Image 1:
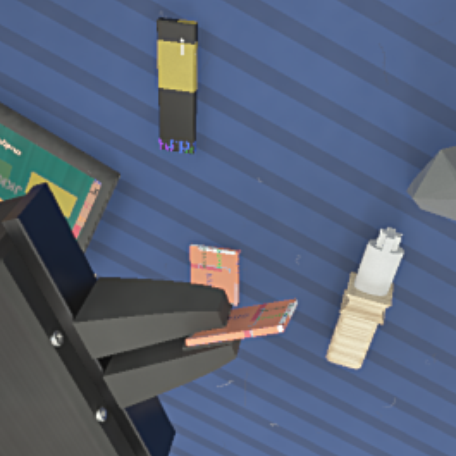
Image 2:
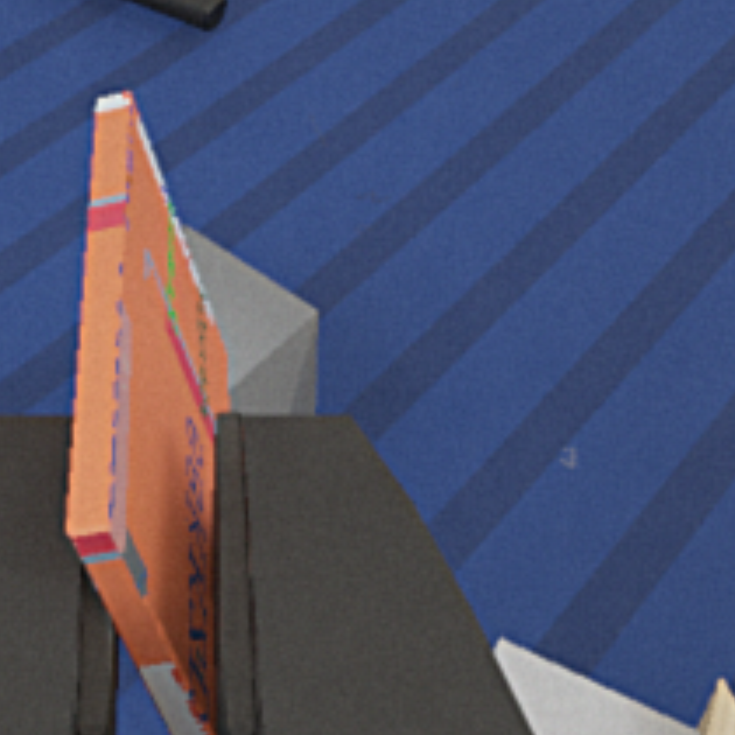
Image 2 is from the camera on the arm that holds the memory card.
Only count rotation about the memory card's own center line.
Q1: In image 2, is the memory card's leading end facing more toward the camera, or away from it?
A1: Away

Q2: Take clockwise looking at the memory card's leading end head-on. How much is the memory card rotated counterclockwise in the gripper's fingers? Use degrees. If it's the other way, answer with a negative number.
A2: -16

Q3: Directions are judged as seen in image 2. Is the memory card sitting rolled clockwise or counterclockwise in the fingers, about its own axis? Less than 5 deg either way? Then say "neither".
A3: Counterclockwise

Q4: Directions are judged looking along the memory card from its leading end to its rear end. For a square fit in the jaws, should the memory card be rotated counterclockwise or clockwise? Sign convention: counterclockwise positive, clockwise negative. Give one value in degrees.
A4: 16
